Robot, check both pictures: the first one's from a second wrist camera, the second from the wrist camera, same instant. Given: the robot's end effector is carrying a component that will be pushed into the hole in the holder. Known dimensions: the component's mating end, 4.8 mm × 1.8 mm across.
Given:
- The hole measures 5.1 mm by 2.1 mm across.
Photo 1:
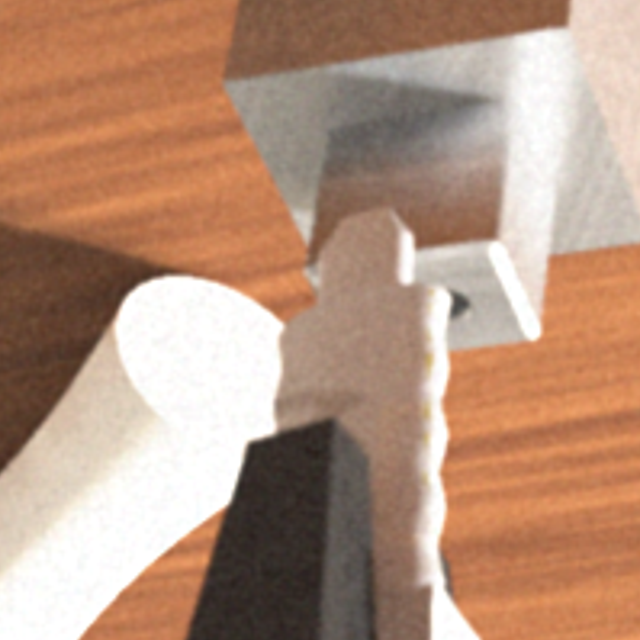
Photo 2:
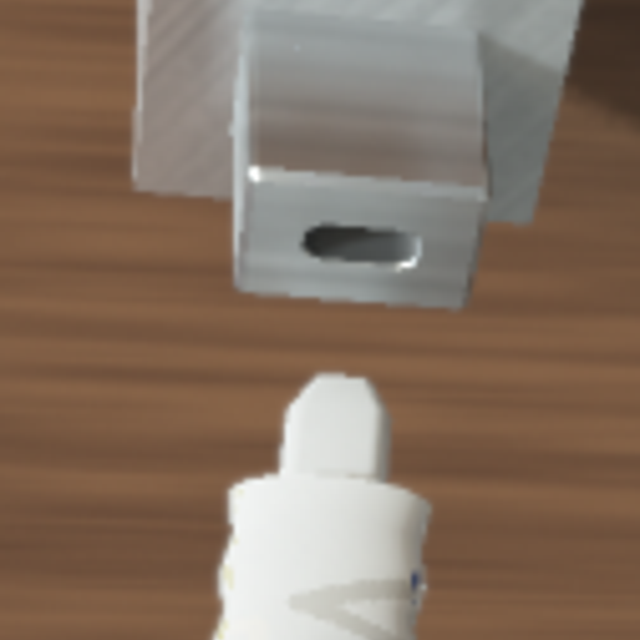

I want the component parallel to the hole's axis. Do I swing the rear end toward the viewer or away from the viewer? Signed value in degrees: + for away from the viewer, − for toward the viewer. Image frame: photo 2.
-1
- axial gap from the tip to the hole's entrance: 1.0 mm
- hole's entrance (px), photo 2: (361, 247)
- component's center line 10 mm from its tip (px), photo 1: (359, 365)
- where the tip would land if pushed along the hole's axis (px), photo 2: (342, 367)
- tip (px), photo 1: (367, 219)
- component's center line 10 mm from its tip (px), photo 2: (325, 555)
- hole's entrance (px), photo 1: (421, 309)
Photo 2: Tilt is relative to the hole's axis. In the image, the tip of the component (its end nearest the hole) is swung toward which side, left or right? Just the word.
right
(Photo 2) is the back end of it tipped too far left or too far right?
left
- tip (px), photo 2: (343, 383)
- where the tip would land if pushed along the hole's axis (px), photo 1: (369, 204)
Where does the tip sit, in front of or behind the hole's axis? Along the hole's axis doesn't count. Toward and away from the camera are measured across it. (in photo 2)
behind
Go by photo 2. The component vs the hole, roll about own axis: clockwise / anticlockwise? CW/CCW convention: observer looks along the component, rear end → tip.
anticlockwise
